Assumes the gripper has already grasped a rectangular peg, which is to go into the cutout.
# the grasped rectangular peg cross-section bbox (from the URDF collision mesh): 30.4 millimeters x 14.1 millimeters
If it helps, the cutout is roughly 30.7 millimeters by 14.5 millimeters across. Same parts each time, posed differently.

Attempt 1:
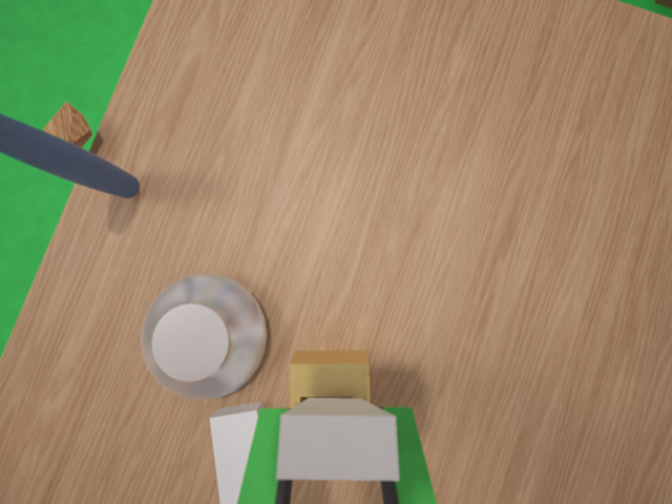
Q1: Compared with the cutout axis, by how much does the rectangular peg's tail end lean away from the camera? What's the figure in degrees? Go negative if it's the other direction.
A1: -19
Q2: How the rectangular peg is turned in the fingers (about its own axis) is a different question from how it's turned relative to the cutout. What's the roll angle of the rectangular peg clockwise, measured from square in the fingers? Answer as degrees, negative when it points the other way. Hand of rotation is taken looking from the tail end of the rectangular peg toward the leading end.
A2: 1
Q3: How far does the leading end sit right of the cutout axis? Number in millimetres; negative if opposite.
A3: 4.6
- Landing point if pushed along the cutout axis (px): (334, 409)

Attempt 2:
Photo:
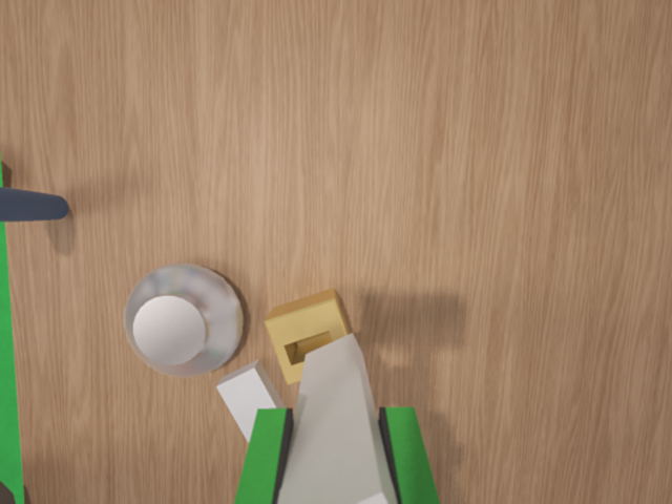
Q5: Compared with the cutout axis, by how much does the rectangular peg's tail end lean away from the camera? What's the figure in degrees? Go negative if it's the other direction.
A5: 1
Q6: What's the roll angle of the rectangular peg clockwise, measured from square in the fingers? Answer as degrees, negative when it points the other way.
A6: -25
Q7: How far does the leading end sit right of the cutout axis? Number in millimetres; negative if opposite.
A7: 15.2
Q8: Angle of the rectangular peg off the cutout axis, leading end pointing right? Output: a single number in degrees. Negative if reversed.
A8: 0
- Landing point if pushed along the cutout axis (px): (334, 343)

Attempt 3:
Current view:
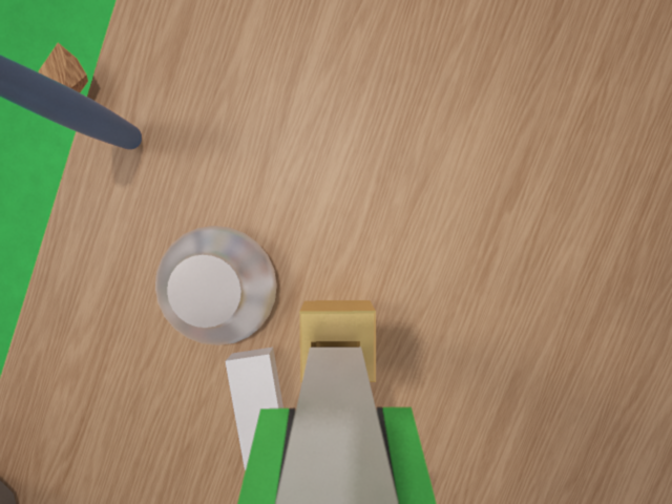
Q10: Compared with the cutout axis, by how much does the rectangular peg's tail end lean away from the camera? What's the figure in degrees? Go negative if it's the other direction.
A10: 0
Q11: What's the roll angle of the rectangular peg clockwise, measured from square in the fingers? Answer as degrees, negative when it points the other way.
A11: 0
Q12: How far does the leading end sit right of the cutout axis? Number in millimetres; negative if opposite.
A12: 0.0
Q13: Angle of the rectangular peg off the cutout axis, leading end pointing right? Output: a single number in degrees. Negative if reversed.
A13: 0
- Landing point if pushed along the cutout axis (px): (335, 352)

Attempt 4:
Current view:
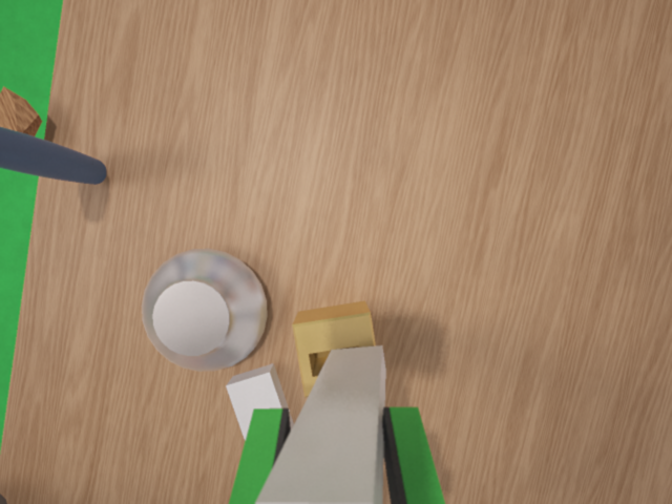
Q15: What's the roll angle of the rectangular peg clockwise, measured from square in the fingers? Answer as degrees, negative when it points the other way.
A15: -8
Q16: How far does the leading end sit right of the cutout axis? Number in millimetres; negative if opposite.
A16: 13.5
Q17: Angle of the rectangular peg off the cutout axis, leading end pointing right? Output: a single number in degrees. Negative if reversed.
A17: 10
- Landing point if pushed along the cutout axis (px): (357, 357)

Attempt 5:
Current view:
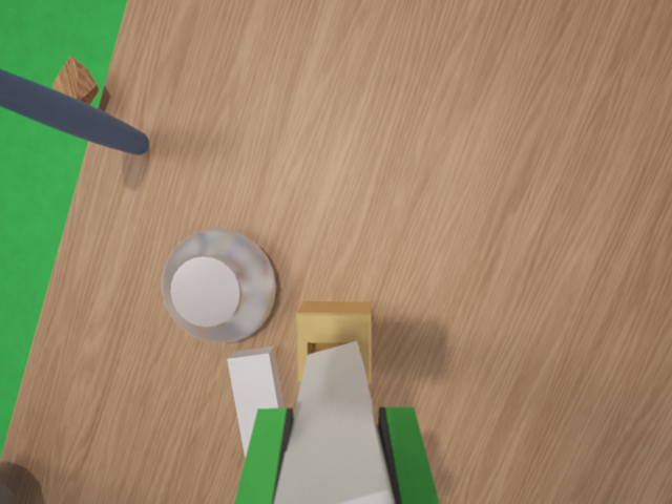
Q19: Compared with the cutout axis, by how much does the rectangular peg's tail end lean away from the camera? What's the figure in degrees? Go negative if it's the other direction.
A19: -1
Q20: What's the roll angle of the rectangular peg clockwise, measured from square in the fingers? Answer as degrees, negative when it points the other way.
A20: -15
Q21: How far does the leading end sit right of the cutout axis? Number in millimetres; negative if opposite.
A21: 3.0
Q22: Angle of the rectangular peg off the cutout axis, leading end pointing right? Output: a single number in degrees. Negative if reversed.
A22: -3
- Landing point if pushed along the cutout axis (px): (336, 351)

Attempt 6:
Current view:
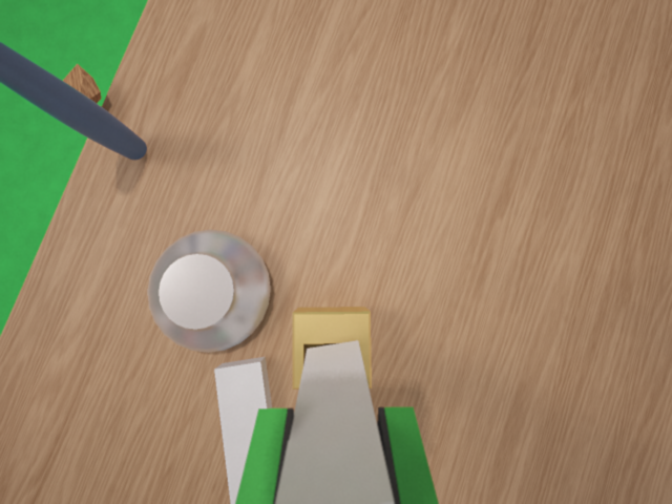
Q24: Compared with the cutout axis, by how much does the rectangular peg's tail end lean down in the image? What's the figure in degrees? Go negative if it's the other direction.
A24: 10
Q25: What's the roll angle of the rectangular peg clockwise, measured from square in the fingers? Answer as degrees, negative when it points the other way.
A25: -9
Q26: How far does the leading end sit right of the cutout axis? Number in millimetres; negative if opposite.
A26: 3.2
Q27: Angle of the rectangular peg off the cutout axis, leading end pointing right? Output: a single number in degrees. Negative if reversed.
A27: 0
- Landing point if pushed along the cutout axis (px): (334, 355)

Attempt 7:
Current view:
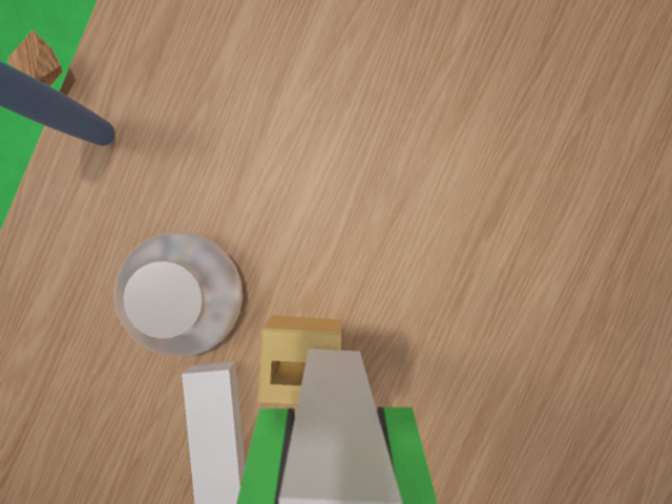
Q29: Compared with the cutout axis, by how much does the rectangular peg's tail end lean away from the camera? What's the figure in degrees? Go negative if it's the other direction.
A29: 0
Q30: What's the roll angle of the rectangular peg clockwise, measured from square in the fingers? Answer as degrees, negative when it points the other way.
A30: 4
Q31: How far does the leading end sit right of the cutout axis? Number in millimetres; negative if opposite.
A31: 21.2
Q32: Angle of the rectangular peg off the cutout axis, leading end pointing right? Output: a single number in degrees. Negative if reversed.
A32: 0
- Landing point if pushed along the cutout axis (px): (333, 360)
